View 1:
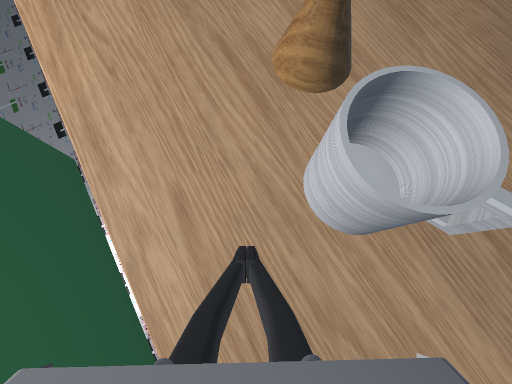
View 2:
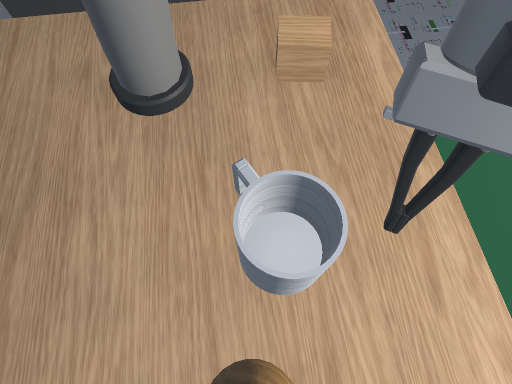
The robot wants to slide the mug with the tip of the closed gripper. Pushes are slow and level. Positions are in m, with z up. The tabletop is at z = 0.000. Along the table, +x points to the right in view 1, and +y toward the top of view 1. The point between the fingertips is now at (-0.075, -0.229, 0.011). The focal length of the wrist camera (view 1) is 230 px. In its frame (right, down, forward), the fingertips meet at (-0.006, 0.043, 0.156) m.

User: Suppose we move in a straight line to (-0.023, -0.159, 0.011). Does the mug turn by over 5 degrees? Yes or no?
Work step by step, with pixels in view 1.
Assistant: The push goes from (246, 255) to (315, 161).
In view 1, it goes mostly up.
The center of mass is at (381, 174). Projected to the push's height, it's at (365, 185).
The push's line passes left of the center of mass.
Pushing up, left of the center of mass, turns it clockwise.
Answer: Yes

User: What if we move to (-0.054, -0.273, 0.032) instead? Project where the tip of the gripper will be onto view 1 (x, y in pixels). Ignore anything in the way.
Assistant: (284, 337)

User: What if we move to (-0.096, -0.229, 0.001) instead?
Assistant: (218, 256)

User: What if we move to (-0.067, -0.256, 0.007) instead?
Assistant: (258, 298)
